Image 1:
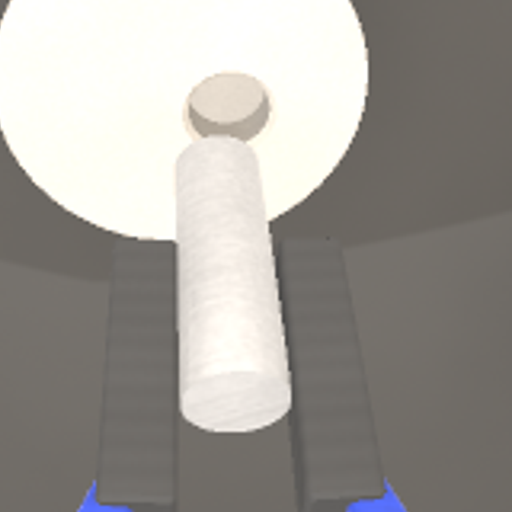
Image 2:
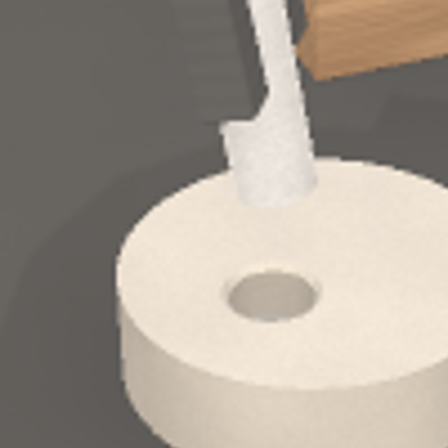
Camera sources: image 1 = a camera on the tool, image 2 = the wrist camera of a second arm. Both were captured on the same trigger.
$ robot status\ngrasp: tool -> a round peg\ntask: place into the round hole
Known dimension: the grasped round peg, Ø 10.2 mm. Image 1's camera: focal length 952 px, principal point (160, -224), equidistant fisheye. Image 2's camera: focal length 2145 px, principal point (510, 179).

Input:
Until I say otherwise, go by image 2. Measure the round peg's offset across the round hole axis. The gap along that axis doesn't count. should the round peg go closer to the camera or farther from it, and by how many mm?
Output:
closer to the camera, 2.3 mm
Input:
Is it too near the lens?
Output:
No
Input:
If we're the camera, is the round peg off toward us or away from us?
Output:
away from us
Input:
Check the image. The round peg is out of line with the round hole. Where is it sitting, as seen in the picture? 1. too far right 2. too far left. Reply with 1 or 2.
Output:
1
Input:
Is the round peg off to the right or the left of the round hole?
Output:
It's off to the right.
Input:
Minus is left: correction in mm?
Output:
-0.8 mm
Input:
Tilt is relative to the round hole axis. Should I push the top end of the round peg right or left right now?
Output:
Right
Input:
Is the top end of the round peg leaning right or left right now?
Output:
Left
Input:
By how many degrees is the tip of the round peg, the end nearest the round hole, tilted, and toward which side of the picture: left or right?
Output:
9° to the right
